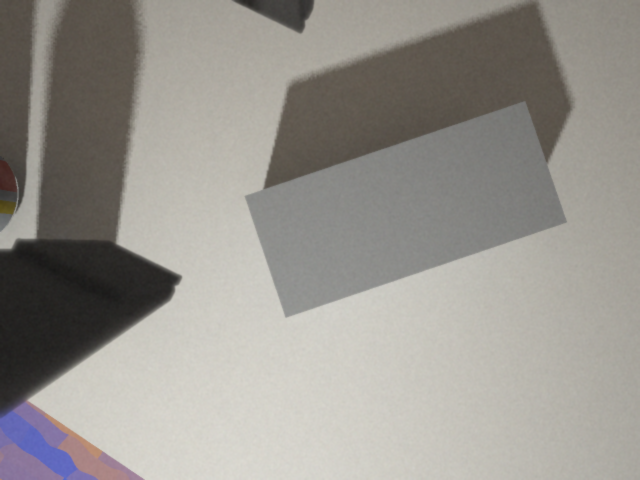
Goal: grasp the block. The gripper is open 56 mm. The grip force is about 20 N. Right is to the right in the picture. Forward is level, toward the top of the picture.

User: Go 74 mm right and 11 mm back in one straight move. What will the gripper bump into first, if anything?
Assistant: Nothing
